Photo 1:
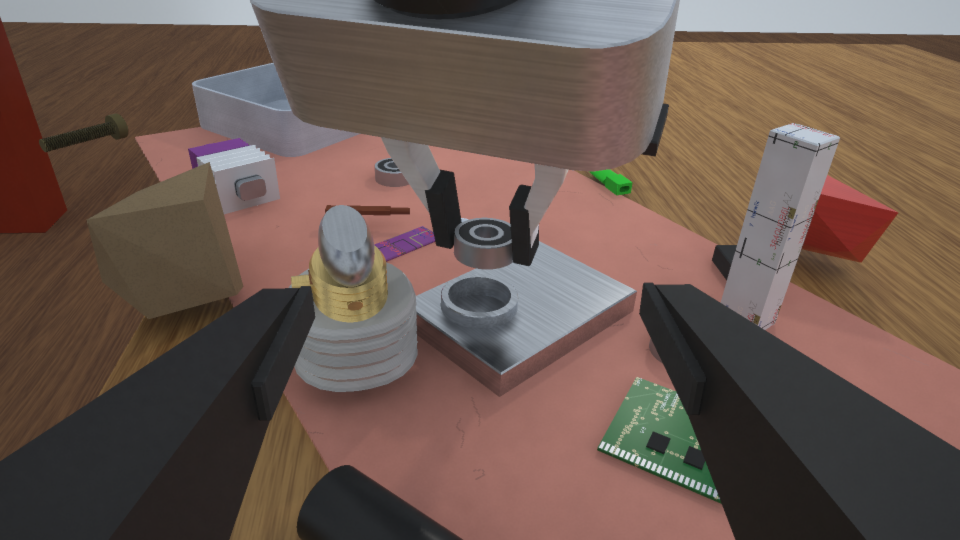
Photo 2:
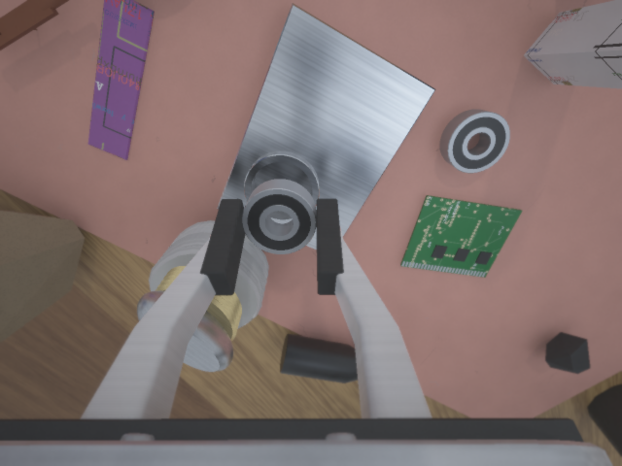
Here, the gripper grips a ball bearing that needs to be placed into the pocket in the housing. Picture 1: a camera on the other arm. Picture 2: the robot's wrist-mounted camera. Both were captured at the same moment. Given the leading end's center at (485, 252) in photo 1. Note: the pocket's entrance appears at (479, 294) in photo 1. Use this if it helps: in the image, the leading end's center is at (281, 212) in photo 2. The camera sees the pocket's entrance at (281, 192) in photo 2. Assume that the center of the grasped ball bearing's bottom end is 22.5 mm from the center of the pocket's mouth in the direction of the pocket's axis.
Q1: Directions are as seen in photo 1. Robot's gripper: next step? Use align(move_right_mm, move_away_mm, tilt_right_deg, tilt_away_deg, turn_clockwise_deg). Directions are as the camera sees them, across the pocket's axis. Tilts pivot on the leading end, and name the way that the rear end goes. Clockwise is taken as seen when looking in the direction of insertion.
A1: align(-1.9, 0.4, 0, 0, 0)
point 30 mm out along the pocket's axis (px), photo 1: (481, 237)
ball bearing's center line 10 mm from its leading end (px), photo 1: (486, 232)
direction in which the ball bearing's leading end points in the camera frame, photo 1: [-0.03, 0.85, 0.53]
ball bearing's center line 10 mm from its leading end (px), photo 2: (279, 223)
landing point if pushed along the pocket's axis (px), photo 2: (285, 191)
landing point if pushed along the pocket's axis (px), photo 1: (483, 294)
